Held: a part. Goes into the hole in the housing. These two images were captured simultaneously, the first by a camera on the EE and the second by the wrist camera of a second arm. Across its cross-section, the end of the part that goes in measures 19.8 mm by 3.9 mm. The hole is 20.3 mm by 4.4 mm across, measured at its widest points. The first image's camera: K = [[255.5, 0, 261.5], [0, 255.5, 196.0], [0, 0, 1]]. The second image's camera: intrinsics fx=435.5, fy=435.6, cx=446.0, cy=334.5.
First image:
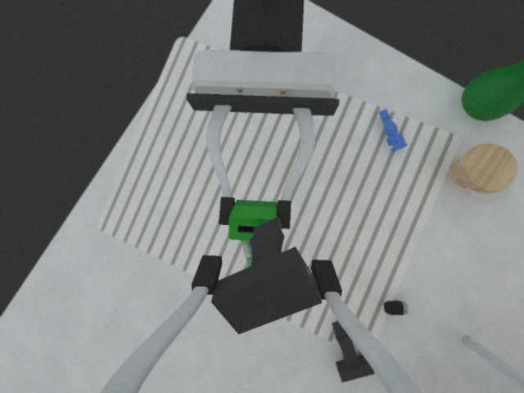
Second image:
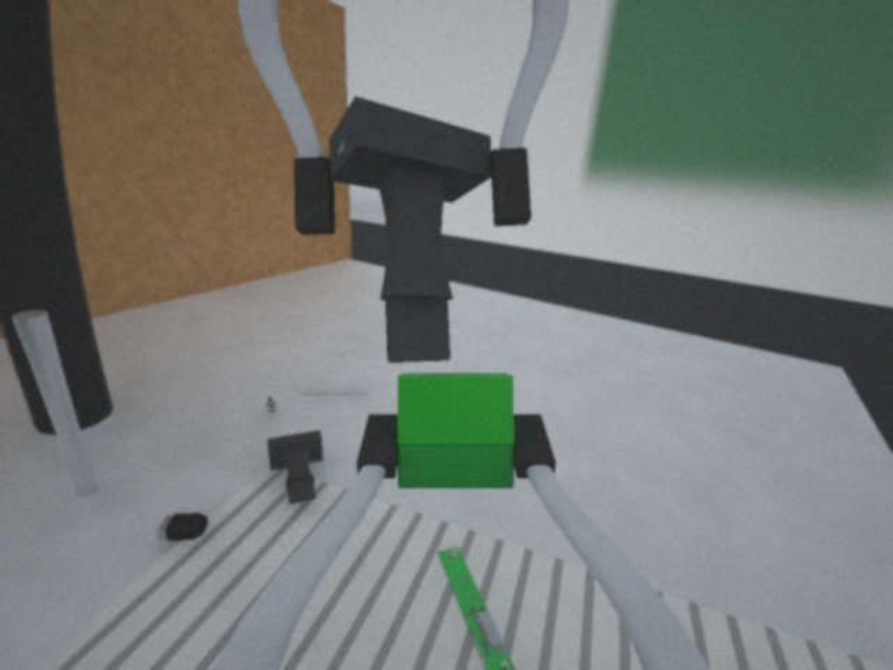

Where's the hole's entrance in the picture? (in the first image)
(252, 229)
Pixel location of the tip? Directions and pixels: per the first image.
(267, 224)
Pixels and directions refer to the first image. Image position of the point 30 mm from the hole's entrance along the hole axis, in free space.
(247, 253)
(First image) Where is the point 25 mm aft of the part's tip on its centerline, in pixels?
(266, 244)
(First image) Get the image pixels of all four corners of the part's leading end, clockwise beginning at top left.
(254, 227), (277, 216), (279, 220), (256, 231)
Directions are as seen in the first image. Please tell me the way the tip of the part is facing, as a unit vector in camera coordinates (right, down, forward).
[0.02, -0.41, 0.91]
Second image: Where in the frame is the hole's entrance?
(455, 374)
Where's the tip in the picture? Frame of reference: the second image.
(419, 361)
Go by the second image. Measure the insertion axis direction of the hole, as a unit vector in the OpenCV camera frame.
[0.00, 1.00, -0.04]
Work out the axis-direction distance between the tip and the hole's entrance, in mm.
4.2 mm
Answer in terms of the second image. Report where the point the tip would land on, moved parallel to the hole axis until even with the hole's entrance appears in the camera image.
(419, 375)
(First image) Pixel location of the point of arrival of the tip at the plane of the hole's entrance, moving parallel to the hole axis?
(267, 221)
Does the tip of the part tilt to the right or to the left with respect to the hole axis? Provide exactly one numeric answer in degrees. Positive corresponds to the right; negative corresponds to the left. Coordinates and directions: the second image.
3
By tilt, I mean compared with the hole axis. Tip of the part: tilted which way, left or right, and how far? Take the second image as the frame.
3° to the right
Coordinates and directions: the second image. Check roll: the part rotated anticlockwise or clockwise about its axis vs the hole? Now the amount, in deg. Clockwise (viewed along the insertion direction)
Anticlockwise, 31°
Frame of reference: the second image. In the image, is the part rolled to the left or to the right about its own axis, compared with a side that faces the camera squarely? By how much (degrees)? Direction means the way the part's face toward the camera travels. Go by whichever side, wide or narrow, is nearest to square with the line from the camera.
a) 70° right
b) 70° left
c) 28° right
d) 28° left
c
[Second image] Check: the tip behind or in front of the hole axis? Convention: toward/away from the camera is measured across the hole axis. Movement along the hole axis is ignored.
In front
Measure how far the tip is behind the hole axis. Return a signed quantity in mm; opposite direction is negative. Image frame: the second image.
-7.6
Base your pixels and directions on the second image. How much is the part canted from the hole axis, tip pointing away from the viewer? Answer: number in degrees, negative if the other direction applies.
-2
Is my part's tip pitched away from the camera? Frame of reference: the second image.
No.
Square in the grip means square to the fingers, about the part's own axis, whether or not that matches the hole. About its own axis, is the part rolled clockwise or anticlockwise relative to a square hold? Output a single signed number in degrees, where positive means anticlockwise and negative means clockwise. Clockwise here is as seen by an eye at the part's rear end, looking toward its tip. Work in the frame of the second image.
31
